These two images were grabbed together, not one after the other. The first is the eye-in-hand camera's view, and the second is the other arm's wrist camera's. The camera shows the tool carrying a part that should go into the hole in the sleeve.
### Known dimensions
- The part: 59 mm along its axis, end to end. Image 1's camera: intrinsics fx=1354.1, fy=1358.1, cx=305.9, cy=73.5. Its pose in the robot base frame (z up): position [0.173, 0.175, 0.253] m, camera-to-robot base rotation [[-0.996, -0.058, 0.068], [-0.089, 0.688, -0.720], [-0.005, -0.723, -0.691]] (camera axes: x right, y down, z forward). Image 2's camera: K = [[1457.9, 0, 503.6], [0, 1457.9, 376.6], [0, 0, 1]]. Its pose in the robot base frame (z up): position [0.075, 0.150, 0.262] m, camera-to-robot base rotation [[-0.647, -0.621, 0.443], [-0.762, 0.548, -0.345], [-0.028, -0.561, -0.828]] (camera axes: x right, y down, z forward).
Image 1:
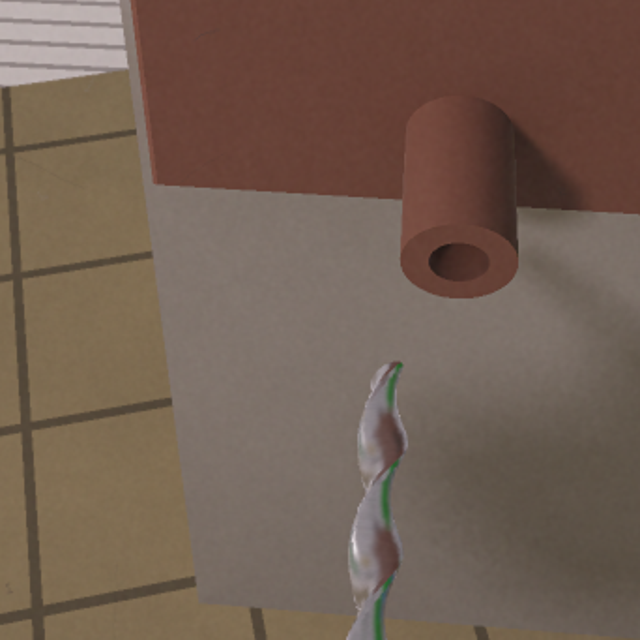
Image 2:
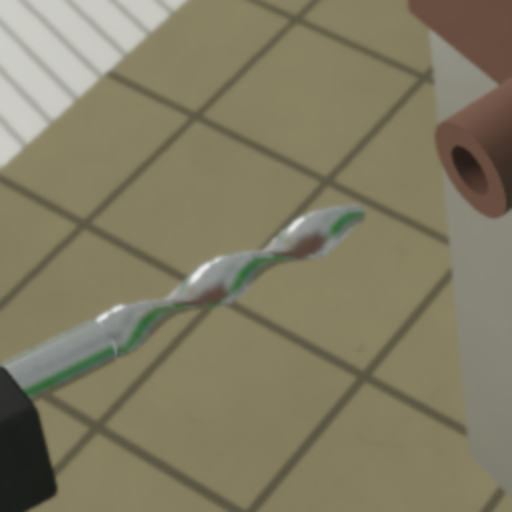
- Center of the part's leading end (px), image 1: (386, 375)
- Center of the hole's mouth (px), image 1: (459, 262)
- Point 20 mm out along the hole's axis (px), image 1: (458, 427)
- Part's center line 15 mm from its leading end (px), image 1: (379, 495)
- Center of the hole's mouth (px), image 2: (469, 170)
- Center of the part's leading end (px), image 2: (356, 214)
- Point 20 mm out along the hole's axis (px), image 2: (328, 263)
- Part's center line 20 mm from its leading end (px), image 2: (207, 288)
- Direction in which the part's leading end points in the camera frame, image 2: [0.76, -0.45, 0.46]
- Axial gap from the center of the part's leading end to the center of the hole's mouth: 11 mm
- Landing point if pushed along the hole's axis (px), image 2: (433, 165)
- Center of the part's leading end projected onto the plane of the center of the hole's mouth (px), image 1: (391, 285)
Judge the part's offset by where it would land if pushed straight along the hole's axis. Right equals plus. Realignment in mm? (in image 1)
7 mm
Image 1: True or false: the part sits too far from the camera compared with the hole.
True
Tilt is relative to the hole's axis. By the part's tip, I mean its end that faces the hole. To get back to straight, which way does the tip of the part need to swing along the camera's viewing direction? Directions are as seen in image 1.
Toward the camera
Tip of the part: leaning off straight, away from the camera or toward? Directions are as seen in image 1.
Away
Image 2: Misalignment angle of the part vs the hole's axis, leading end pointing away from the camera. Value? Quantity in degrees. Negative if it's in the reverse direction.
7
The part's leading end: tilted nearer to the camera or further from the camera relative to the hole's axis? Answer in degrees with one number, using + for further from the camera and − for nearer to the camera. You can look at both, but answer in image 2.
7
